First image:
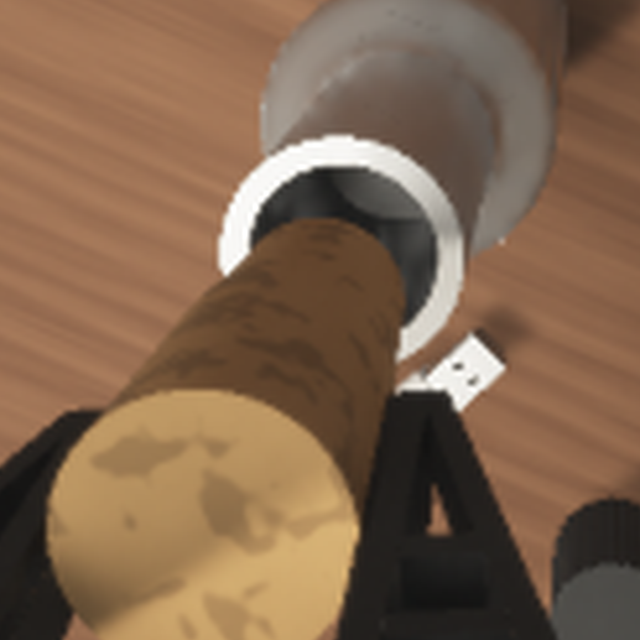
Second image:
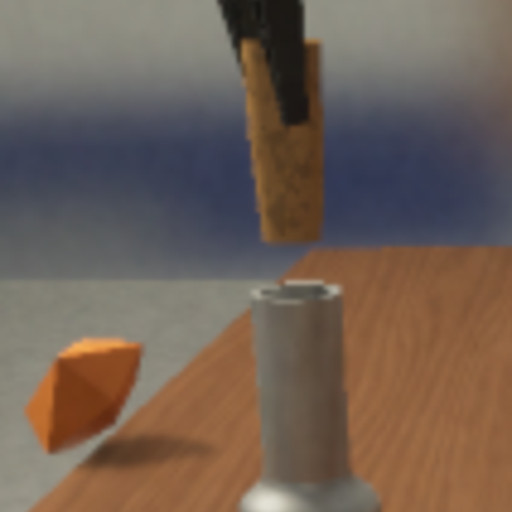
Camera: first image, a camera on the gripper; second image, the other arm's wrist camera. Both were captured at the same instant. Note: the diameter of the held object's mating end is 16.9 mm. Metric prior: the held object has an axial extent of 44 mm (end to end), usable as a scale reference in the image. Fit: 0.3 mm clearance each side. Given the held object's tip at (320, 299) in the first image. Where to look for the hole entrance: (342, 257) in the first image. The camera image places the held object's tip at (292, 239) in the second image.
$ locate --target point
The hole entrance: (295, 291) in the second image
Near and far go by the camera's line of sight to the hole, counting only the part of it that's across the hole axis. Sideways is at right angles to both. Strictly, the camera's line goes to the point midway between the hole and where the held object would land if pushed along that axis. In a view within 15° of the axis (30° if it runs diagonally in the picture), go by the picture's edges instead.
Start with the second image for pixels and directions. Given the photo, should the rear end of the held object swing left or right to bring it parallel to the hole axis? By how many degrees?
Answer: 0°

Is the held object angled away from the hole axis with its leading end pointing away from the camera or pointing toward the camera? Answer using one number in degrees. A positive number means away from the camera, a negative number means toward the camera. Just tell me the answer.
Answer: 0
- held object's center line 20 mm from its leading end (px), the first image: (277, 385)
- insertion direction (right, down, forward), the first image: [0.02, -0.20, 0.98]
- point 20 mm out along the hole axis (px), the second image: (290, 207)
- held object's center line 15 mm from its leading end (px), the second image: (288, 174)
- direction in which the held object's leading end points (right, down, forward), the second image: [0.01, 0.93, 0.38]
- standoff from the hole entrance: 1.25 cm
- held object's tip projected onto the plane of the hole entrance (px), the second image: (296, 291)
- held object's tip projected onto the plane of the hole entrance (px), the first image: (342, 256)
